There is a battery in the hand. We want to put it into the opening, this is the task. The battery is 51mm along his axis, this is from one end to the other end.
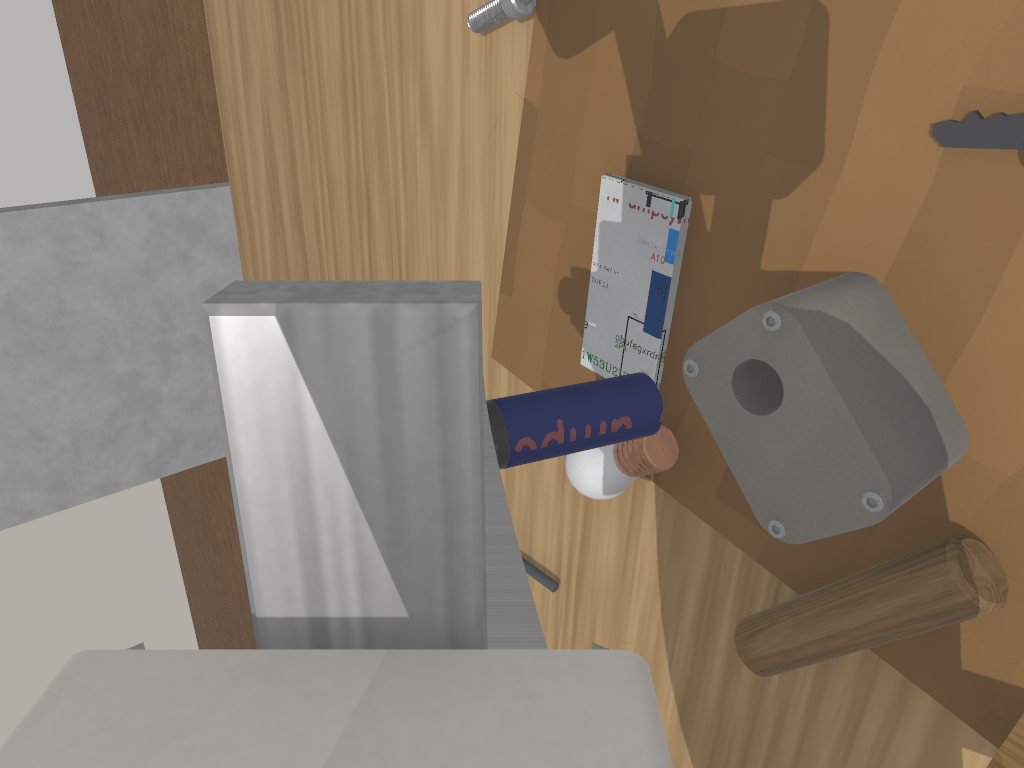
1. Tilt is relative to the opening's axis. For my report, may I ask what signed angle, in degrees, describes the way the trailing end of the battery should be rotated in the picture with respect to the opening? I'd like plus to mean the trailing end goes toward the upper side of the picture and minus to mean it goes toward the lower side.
-10°

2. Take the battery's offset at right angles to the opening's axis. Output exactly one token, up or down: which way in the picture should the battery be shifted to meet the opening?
down

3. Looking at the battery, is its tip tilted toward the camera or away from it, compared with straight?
toward

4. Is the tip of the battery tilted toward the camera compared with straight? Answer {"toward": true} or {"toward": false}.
{"toward": true}

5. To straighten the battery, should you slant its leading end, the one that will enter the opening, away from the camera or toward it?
away
